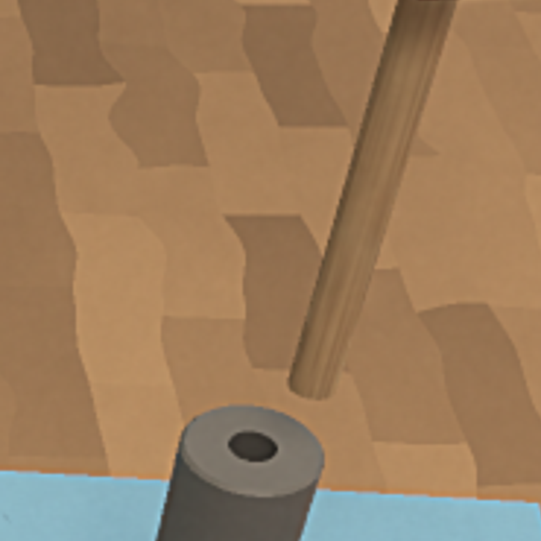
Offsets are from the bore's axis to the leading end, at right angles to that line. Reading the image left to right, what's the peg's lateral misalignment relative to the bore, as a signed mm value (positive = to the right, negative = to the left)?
+4 mm
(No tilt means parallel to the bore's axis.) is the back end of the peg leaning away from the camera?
yes
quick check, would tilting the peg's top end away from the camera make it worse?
yes
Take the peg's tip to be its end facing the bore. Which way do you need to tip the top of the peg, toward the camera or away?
toward
